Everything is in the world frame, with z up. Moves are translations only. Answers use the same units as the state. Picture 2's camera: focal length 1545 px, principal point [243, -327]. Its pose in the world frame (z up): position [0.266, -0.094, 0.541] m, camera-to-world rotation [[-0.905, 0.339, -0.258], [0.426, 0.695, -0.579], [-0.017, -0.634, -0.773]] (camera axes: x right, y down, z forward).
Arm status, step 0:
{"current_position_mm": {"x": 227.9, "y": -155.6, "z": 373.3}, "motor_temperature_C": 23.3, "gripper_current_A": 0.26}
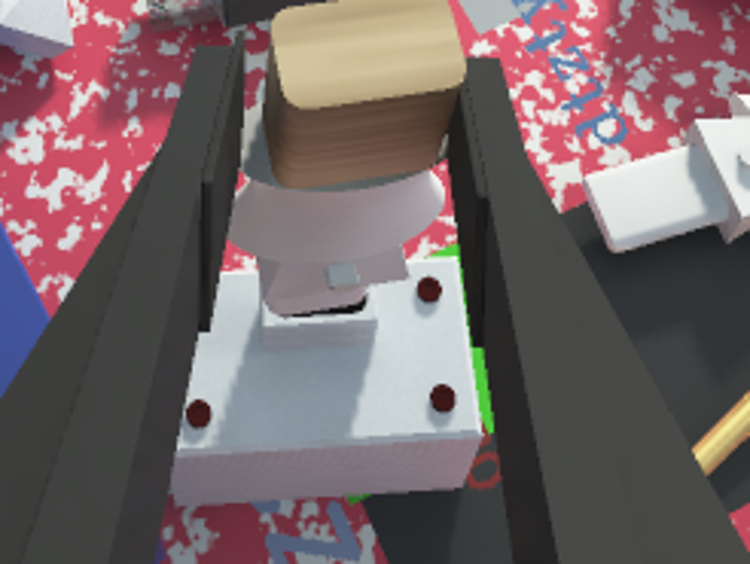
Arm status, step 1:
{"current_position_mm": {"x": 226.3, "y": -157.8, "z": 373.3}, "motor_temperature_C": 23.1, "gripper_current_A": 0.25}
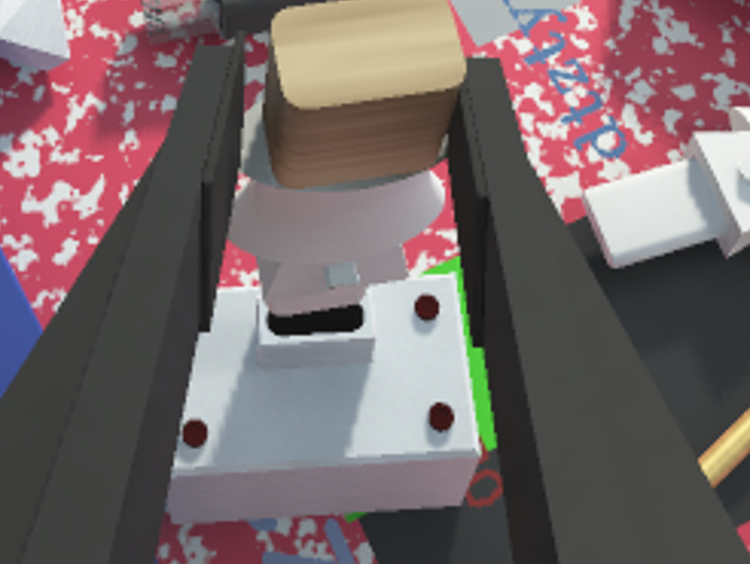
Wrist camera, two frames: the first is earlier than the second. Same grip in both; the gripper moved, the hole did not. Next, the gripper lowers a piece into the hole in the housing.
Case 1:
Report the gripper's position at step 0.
{"x": 227.9, "y": -155.6, "z": 373.3}
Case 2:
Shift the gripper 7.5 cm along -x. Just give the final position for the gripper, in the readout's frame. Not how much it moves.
{"x": 151.3, "y": -157.8, "z": 373.3}
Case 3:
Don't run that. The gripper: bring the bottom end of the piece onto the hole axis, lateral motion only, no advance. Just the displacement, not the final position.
{"x": -1.2, "y": -1.6, "z": 0.0}
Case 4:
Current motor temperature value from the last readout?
23.1 C
